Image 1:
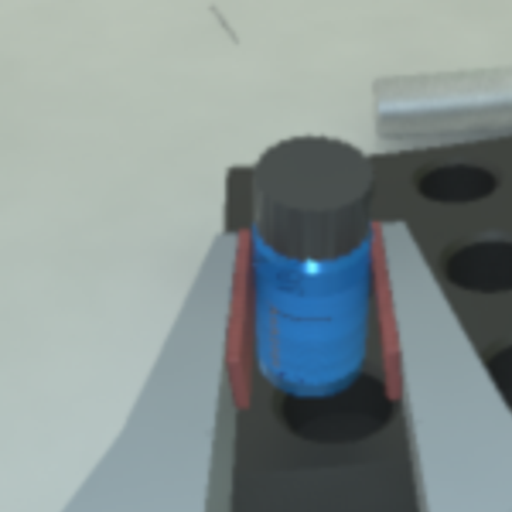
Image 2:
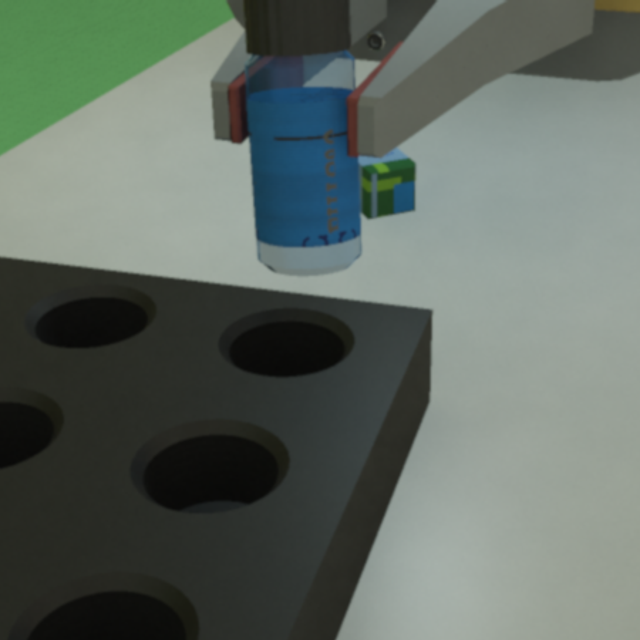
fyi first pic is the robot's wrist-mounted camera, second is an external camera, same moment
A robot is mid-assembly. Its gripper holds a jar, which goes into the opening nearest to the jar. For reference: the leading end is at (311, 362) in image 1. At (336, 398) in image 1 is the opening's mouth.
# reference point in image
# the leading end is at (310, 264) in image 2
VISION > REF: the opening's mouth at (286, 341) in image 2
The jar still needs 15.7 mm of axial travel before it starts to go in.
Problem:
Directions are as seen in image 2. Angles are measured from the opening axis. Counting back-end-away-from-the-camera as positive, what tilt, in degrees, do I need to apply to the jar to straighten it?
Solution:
-11 degrees

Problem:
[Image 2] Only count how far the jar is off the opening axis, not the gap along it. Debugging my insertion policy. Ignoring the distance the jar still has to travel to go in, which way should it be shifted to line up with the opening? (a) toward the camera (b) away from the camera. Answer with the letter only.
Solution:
a

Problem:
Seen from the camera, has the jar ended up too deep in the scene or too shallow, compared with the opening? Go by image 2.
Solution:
Too deep

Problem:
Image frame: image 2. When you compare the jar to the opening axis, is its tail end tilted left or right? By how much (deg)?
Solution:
left, 1 degree

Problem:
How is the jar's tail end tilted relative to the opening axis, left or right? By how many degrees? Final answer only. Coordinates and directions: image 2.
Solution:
left, 1 degree
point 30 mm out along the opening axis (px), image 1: (325, 296)
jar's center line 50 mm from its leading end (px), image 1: (313, 183)
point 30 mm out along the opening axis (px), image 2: (281, 201)
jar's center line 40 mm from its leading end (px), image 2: (299, 53)
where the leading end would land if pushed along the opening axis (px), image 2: (312, 334)
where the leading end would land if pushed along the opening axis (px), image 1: (317, 412)
